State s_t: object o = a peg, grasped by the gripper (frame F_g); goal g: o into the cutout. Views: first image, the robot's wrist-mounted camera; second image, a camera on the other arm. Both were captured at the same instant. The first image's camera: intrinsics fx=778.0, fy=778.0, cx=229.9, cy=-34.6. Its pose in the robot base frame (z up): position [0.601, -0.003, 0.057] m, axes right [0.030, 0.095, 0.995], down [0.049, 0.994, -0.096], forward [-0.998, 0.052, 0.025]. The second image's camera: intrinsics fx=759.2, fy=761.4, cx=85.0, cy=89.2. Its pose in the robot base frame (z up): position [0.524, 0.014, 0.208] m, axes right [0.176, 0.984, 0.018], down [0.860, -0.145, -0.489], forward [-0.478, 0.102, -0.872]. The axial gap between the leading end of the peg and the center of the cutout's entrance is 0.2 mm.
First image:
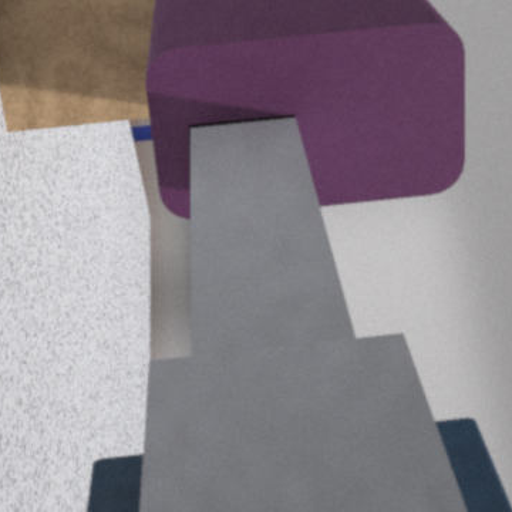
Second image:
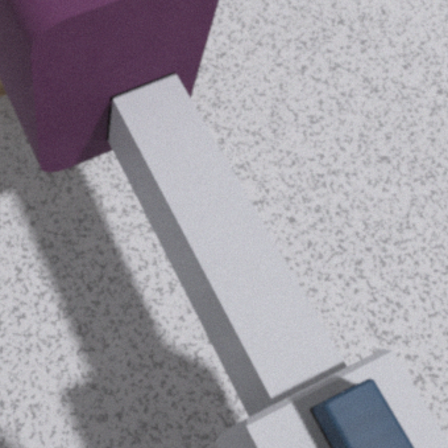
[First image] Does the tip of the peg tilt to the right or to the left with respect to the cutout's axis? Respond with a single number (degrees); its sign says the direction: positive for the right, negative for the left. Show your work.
Tip at (245, 154)
50 mm back along its center line: (271, 345)
If it were straight, that would be at (271, 344)
The difference has a component of 0.0 px to the left
At about 7.3 px/mm, that's 0.0 / 7.3 = 0.0 mm
Its tail end leans asin(0.0 / 50) = 0° that way
So: 0

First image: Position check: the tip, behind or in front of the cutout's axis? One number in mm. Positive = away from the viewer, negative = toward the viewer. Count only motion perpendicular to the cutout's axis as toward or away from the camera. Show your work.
The first image: tip at (245, 154), cutout at (244, 153)
The second image: tip at (139, 107), cutout at (138, 107)
Let g be the gap along the axis, d the offset away from the first image's camera, and s the offset to the right in the first image
s ≈ 0.1 mm
In the first image it looks 0.2 mm out along the axis: 0.51 g + 0.86 d = 0.2
In the second image it looks 0.1 mm out along the axis: 0.92 g + 0.1 d - 0.38 s = 0.1
Solving: g = 0.1 mm, d = 0.2 mm
So: +0.2

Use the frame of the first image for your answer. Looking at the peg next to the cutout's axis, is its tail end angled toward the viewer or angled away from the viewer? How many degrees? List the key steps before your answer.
If it were straight, the peg would be seen about 31° from end-on
It's seen about 31° from end-on
Its tail end leans 31 - 31 = 0°
So: 0 degrees

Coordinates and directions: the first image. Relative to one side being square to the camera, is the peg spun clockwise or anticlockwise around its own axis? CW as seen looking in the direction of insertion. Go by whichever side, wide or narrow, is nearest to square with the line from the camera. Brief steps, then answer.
Across its tip, its midline runs from (197, 159) to (294, 149)
Square to the camera, that would run from (197, 161) to (293, 148)
So it's rolled about 2° clockwise
So: clockwise
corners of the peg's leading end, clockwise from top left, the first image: (193, 129), (291, 119), (296, 179), (200, 189)
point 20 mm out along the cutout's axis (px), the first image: (252, 213)
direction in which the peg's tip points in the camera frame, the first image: [-0.05, -0.29, 0.96]
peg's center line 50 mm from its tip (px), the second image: (255, 319)
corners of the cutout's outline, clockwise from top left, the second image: (109, 96), (175, 71), (164, 117), (105, 140)
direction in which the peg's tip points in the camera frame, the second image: [-0.41, -0.80, 0.44]
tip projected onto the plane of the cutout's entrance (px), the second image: (139, 106)
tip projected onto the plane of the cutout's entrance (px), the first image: (245, 154)
